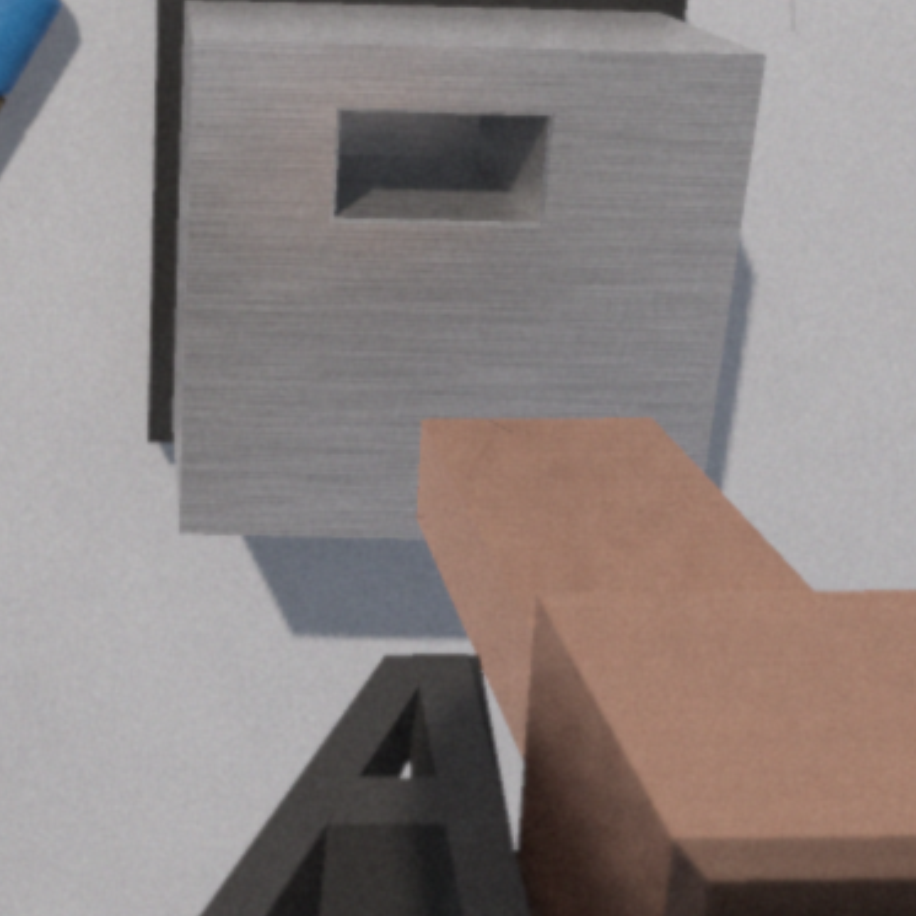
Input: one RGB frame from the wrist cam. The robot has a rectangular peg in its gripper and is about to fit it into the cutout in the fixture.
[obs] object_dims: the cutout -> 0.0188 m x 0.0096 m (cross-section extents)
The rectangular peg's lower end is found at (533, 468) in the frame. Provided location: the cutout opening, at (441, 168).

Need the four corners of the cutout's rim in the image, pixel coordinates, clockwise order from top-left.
(341, 111), (550, 116), (539, 223), (334, 218)

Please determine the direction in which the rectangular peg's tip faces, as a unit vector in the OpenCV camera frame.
[-0.02, -0.36, 0.93]

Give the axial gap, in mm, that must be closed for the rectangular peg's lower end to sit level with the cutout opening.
Can't tell exactly when looking along the axis: probably 32 to 50 mm. A look from the side would settle it.

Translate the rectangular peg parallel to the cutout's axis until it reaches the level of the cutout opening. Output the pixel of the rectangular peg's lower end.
(449, 327)

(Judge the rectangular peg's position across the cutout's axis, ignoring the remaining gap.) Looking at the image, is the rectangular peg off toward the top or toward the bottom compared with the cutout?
It's off toward the bottom of the image.

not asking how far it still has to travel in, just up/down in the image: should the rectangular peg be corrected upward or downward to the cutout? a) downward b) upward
b

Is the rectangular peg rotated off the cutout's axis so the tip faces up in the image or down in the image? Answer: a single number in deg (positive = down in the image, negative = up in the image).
1

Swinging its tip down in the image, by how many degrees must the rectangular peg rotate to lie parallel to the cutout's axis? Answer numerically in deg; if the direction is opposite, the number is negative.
-1

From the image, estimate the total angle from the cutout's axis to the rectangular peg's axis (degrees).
2
